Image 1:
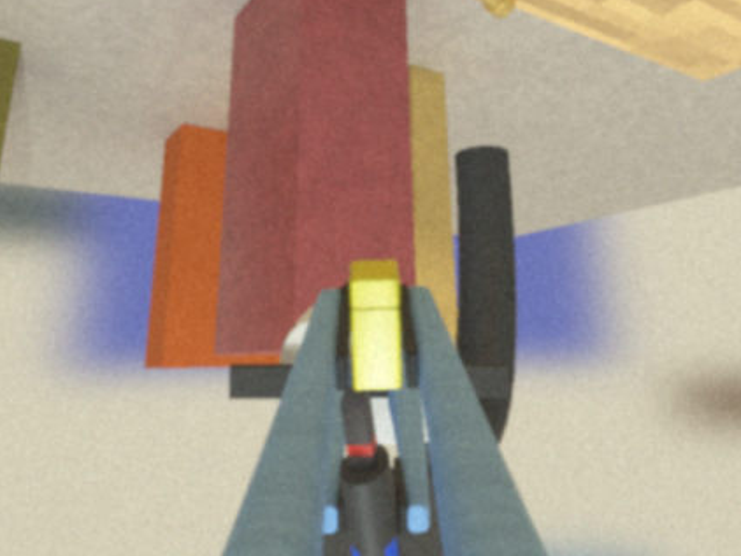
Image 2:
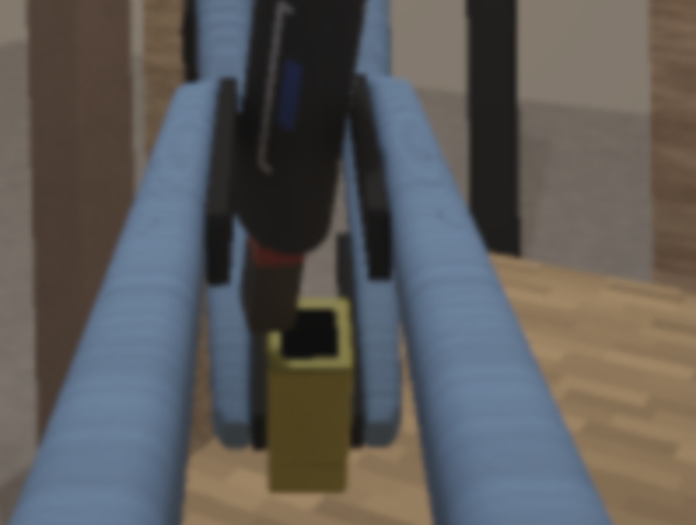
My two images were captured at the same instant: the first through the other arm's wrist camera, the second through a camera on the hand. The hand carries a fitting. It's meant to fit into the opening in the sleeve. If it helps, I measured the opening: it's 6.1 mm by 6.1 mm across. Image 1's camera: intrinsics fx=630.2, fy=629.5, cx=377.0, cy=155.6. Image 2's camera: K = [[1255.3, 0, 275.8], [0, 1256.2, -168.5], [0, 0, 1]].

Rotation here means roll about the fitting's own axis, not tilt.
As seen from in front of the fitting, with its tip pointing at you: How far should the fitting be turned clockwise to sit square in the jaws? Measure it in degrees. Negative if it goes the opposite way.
-12
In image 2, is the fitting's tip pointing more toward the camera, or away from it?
away
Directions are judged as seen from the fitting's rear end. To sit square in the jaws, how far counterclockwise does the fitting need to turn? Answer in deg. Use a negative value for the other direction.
-12
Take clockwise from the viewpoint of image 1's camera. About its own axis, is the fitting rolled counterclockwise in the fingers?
no
